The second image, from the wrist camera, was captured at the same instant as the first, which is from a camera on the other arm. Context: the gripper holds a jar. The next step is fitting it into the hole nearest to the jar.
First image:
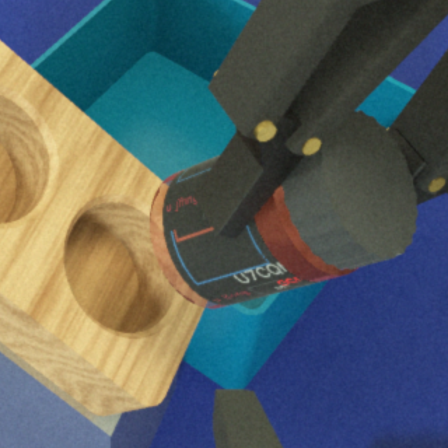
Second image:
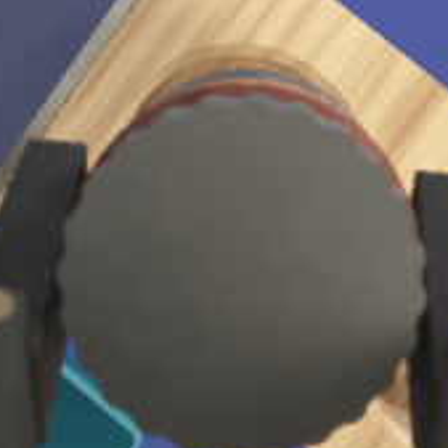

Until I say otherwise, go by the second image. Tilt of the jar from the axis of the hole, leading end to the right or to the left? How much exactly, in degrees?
Right, 7.1 deg

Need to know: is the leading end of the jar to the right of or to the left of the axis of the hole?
Left

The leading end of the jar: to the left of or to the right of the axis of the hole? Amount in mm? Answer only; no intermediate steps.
Left, 2 mm
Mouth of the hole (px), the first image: (126, 264)
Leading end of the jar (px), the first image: (196, 240)
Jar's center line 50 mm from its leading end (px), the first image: (343, 191)
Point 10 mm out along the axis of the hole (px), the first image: (146, 257)
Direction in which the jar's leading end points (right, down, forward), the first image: [-0.64, 0.28, 0.72]
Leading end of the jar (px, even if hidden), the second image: (249, 203)
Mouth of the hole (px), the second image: (239, 177)
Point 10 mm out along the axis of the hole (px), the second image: (246, 185)
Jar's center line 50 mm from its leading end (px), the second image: (244, 271)
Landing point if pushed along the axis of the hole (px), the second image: (228, 176)
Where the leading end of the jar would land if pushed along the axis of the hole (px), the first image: (132, 265)
